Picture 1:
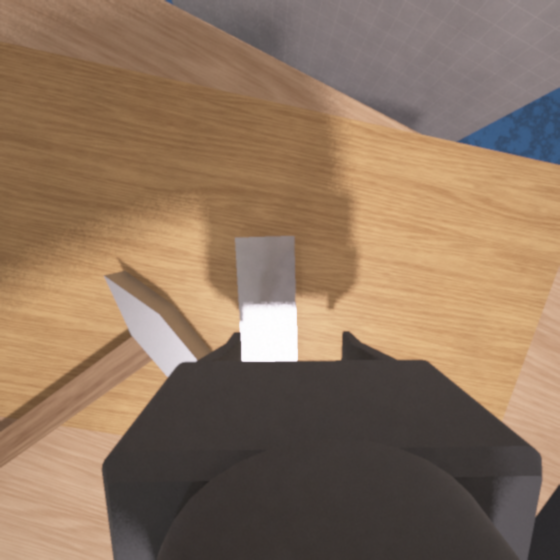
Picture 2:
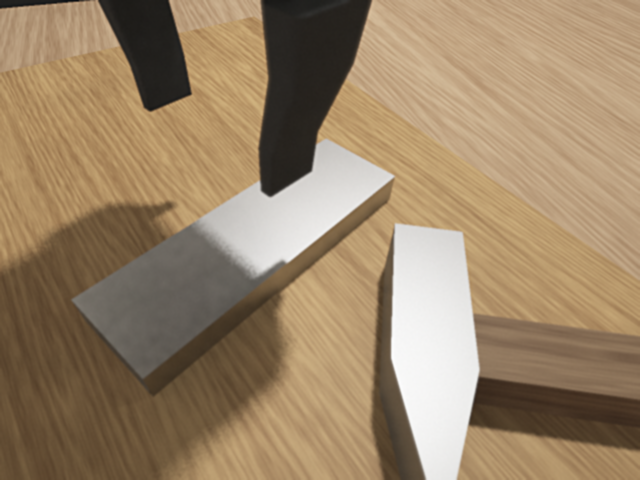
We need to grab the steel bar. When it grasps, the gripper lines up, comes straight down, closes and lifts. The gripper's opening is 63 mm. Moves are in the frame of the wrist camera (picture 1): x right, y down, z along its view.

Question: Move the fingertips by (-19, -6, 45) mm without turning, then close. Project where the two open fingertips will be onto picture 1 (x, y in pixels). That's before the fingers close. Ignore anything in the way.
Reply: (226, 325) and (304, 325)

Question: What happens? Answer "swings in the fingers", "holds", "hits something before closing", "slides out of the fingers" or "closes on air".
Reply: holds
